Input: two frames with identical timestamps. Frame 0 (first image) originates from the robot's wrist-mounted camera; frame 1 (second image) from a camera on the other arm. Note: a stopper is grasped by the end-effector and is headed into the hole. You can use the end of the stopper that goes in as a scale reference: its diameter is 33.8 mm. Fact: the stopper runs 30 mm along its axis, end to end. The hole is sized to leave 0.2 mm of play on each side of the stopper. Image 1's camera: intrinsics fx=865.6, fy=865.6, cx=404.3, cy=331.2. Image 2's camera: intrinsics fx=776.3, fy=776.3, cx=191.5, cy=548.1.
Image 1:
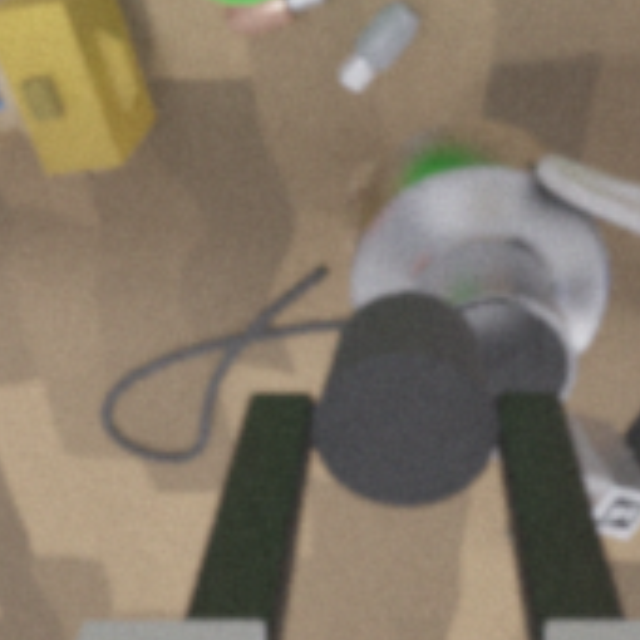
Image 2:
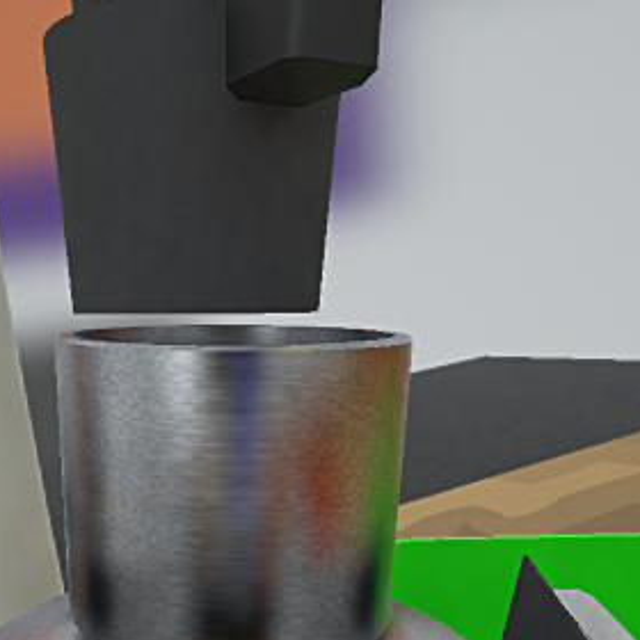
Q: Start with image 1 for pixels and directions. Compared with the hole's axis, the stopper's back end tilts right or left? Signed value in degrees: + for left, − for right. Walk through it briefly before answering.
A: Leading end at (407, 355)
30 mm back along its center line: (404, 433)
If it were straight, that would be at (408, 434)
The difference has a component of 3.3 px left
At about 5.23 px/mm, that's 3.3 / 5.23 = 0.6 mm
Its back end leans asin(0.6 / 30) = 1° that way, so its leading end points right
Answer: 1
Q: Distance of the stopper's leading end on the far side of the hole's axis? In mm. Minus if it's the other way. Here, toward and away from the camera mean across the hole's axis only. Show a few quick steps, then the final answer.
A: Image 1: leading end at (407, 355), hole at (494, 371)
Image 2: leading end at (195, 312), hole at (232, 333)
Let g be the gap along the axis, d the offset away from image 1's camera, and s the offset to the right in image 1
s ≈ -18.9 mm
In image 1 it looks -6.7 mm out along the axis: 0.52 g + 0.85 d + 0.08 s = -6.7
In image 2 it looks 2.6 mm out along the axis: 1.0 g - 0.03 d - 0.05 s = 2.6
Solving: g = 1.4 mm, d = -7.0 mm
Answer: -7.0
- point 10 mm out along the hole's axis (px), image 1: (498, 395)
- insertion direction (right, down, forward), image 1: [0.00, -0.48, 0.88]
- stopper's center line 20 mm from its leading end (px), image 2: (194, 143)
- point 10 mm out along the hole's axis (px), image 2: (233, 233)
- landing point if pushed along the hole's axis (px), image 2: (195, 324)
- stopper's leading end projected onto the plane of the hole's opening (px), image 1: (407, 352)
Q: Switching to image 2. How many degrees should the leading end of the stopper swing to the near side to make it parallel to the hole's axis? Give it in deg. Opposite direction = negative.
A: -1
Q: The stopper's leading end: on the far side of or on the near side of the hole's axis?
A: far side
